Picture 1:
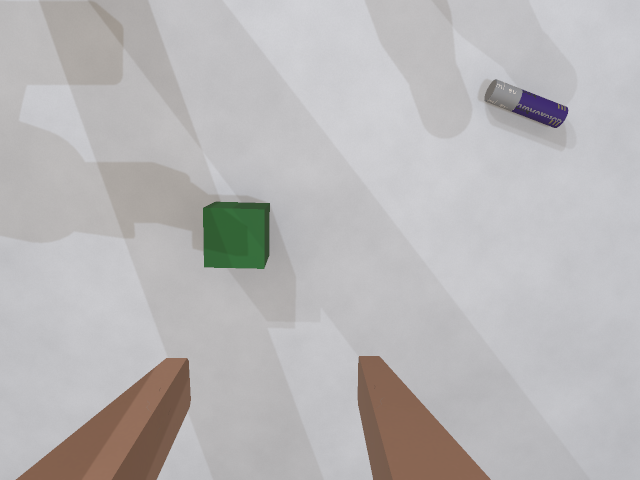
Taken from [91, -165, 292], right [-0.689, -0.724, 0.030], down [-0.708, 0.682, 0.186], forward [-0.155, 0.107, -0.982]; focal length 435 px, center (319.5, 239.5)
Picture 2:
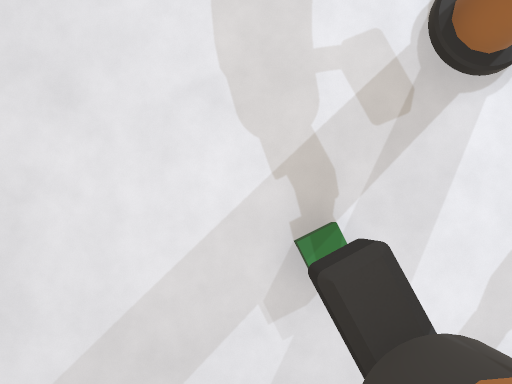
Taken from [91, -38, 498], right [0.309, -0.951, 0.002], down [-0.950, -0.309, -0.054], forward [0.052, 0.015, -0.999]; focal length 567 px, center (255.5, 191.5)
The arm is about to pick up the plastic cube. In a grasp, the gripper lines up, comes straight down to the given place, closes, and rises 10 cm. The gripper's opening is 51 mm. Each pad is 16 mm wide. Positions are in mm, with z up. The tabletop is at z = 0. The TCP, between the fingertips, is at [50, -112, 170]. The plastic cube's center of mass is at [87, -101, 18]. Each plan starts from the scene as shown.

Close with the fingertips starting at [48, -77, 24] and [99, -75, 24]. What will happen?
It slips out as the fingers close.

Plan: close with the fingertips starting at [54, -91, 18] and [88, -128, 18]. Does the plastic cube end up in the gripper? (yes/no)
yes

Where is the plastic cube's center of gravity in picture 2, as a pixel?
[323, 250]

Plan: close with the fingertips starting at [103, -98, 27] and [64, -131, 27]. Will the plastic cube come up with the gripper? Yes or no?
No

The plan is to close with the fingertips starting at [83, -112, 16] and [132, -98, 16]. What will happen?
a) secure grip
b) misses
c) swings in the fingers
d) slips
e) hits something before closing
e

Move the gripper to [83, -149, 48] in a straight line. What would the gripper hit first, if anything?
Nothing

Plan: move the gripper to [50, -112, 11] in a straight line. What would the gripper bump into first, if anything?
The plastic cube

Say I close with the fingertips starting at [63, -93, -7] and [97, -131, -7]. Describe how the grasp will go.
A finger hits the table on the way in.

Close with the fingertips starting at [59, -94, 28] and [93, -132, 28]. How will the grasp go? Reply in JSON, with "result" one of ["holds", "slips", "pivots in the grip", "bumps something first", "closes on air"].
{"result": "holds"}

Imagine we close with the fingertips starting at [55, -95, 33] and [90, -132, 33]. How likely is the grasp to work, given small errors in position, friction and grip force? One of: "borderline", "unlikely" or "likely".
likely
